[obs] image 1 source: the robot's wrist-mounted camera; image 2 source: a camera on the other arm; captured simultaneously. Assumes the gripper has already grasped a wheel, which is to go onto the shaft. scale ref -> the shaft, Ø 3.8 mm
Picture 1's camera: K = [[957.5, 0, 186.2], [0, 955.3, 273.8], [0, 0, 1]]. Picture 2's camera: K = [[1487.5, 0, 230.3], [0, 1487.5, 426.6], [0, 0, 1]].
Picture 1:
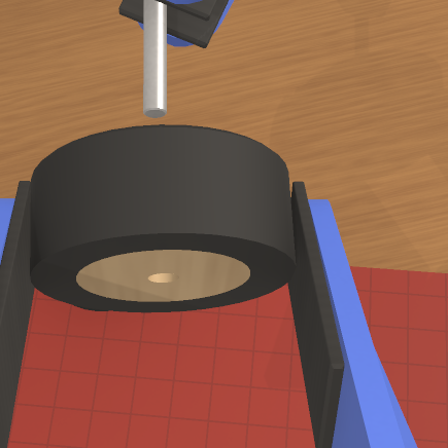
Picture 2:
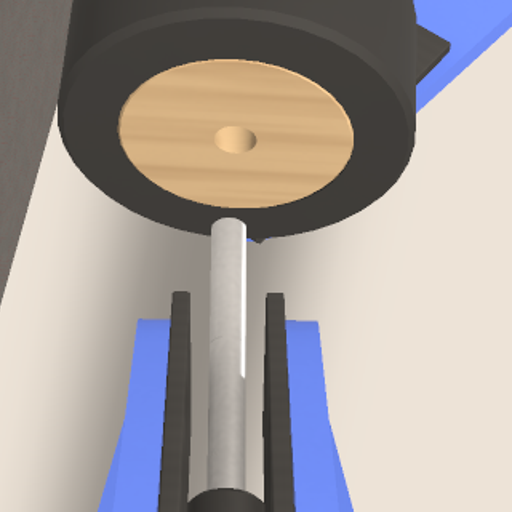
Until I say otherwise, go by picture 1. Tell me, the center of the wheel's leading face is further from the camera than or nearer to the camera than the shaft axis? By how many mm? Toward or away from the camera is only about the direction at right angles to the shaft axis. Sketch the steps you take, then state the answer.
Picture 1: leading end at (160, 179), shaft at (155, 113)
Picture 2: leading end at (235, 139), shaft at (228, 226)
Let g be the gap along the axis, d the offset away from picture 1's camera, and s the offset to the right in picture 1
s ≈ 0.9 mm
In picture 1 it looks 10.4 mm out along the axis: 0.91 g + 0.4 d = 10.4
In picture 2 it looks 0.6 mm across the axis (right is positive): -1.0 d - 0.01 s = 0.6
Solving: g = 11.7 mm, d = -0.6 mm
Answer: 0.6 mm nearer
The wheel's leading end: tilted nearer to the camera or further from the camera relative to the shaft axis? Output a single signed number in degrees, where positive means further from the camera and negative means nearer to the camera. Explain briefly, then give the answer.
If it were straight, the wheel would be seen about 70° from end-on
It's seen about 67° from end-on
Its back end leans 70 - 67 = 3° nearer to the camera, so its leading end points further from the camera
Answer: 3
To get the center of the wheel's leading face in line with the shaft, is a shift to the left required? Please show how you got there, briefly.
Leading end at (160, 179), shaft at (155, 113)
Gap along the axis ≈ 11.6 mm
Pushed straight on, it lands at (160, 112)
Its miss has a component of 5.4 px to the right
Scale that way ≈ 6.13 px/mm
Offset = 5.4 / 6.13 = 0.9 mm
Answer: yes
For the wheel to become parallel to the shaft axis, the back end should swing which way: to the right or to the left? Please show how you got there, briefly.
Leading end at (160, 179)
10 mm back along its center line: (162, 238)
If it were straight, that would be at (160, 239)
The difference has a component of 2.1 px to the right
At about 6.37 px/mm, that's 2.1 / 6.37 = 0.3 mm
Its back end leans asin(0.3 / 10) = 2° that way, so its leading end points to the left
Answer: left
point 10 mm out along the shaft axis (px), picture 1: (154, 171)
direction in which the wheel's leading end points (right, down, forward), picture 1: [-0.04, -0.95, 0.30]
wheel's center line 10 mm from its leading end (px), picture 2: (240, 71)
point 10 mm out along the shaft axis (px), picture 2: (229, 155)
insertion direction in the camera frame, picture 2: [-0.01, 0.87, -0.49]
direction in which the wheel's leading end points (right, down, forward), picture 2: [-0.06, 0.89, -0.46]
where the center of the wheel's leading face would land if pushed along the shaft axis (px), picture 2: (234, 221)
